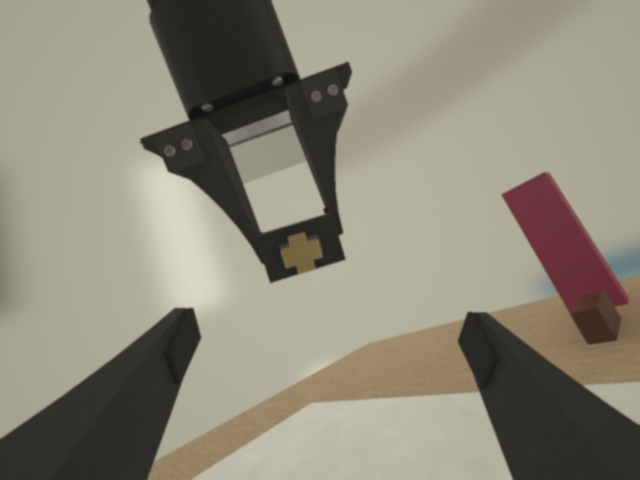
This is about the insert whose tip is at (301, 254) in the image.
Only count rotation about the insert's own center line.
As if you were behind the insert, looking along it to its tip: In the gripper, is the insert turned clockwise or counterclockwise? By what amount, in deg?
Counterclockwise, 4°

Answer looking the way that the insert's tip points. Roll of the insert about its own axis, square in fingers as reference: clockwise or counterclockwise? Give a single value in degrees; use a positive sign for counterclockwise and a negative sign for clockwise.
4
